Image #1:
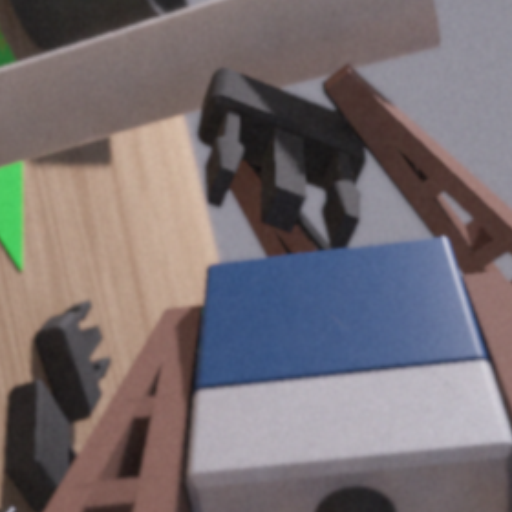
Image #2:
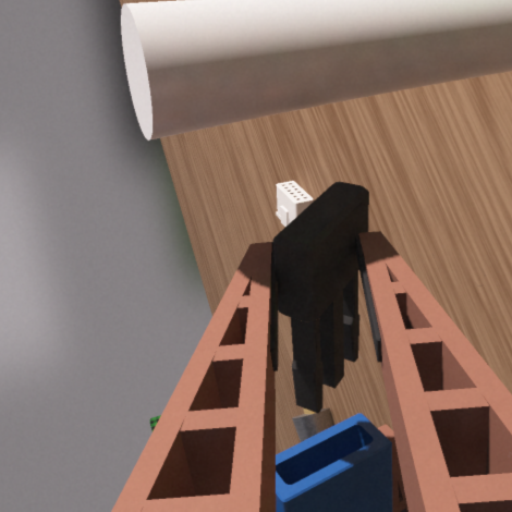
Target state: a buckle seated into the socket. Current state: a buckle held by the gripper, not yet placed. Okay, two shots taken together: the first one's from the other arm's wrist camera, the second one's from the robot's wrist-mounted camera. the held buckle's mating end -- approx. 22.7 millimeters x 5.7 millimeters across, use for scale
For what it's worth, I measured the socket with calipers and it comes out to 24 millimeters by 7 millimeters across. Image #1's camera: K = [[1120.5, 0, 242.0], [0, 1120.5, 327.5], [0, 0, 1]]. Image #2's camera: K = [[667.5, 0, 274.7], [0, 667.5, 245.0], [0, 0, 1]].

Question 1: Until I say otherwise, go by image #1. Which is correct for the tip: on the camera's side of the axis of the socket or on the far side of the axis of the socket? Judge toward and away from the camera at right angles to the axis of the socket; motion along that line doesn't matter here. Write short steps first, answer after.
Image #1: tip at (283, 211), socket at (331, 294)
Image #2: tip at (328, 379), socket at (324, 453)
Let g be the gap along the axis, d the offset away from image #1's camera, and s the offset to the right in image #1
s ≈ -5.4 mm
In image #1 it looks 11.9 mm out along the axis: 0.49 g - 0.87 d - 0.03 s = 11.9
In image #2 it looks 15.9 mm out along the axis: 0.69 g - 0.61 d - 0.39 s = 15.9
Solving: g = 16.1 mm, d = -4.4 mm
=> Camera's side
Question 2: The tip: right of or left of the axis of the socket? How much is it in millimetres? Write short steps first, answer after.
Tip at (283, 211), socket at (331, 294)
Gap along the axis ≈ 16.0 mm
Pushed straight in, it lands at (285, 266)
Its miss has a component of 43.3 px left
Scale that way ≈ 8.07 px/mm
Offset = 43.3 / 8.07 = 5.4 mm
=> Left, 5.4 mm
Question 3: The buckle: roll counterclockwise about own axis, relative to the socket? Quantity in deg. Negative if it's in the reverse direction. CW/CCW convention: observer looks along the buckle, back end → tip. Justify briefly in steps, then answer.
Across its tip, its midline runs from (212, 184) to (352, 237)
Matched to the socket, that would run from (208, 220) to (358, 202)
So it's rolled about 29° counterclockwise
=> 29
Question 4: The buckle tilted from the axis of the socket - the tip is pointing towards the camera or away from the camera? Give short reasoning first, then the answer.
Tip at (283, 211)
30 mm back along its center line: (281, 140)
If it were straight, that would be at (280, 130)
The difference has a component of 9.9 px away from the camera
At about 5.95 px/mm, that's 9.9 / 5.95 = 1.7 mm
Its back end leans asin(1.7 / 30) = 3° that way, so its tip points towards the camera
=> Towards
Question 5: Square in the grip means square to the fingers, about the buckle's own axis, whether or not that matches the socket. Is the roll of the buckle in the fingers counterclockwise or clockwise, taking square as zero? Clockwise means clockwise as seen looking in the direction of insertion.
Clockwise
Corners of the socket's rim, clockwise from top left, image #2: (272, 466), (358, 422), (375, 440), (287, 487)
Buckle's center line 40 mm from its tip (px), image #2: (323, 228)
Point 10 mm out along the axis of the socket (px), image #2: (322, 421)
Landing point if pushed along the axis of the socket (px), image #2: (331, 431)
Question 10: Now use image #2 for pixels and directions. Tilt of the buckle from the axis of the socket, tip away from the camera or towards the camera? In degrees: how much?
Away, 3°
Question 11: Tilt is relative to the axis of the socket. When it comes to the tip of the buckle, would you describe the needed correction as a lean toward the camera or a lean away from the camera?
Toward
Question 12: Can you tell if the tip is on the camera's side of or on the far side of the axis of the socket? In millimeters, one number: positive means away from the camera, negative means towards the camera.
6.7
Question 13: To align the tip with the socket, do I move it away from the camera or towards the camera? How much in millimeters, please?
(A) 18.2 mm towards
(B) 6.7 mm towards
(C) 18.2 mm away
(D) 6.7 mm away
B
